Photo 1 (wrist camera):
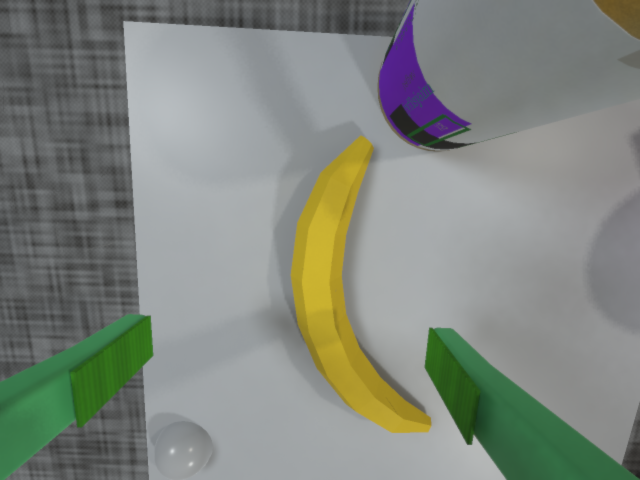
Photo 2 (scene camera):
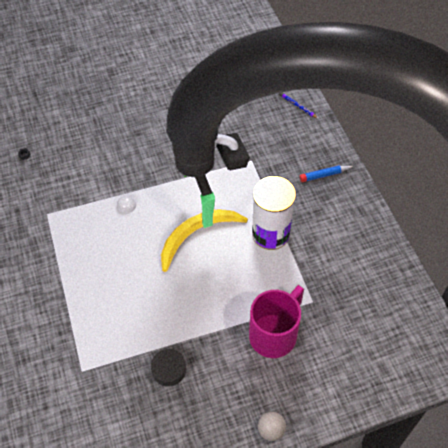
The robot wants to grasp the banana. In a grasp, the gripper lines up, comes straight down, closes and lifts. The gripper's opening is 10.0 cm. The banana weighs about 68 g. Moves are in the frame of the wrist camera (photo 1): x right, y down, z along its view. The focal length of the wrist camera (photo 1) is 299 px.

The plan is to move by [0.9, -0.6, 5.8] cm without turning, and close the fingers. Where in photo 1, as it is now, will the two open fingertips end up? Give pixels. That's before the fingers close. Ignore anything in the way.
[227, 291] and [406, 299]

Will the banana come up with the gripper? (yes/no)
yes
